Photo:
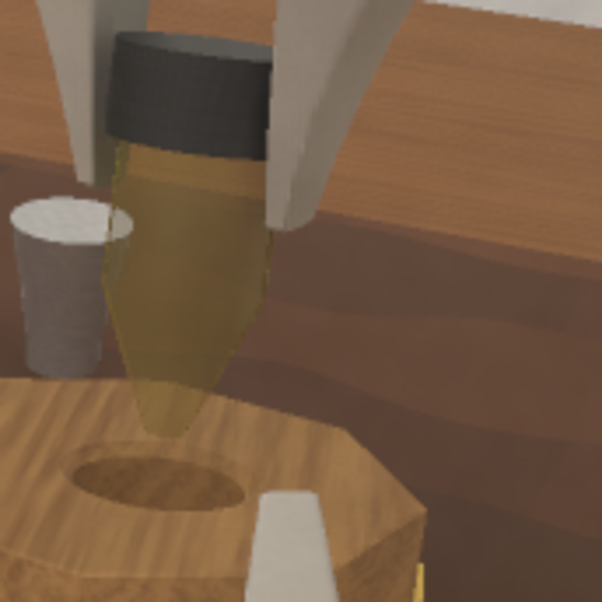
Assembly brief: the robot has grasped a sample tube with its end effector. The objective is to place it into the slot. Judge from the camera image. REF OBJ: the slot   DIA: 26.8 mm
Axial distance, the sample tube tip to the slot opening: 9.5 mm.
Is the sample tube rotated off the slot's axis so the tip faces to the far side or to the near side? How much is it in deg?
Near side, 3°
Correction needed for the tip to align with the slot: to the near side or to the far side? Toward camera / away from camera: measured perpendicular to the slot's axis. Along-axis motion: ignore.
Far side
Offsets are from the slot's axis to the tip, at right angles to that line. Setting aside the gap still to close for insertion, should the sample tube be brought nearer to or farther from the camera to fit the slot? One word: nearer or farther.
farther
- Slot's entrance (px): (159, 474)
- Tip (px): (164, 431)
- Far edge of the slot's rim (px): (162, 445)
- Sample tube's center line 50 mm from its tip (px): (208, 98)
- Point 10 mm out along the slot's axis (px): (166, 412)
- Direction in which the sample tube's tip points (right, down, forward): [-0.11, 0.97, 0.23]
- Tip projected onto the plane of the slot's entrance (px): (157, 491)
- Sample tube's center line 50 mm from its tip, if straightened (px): (200, 100)
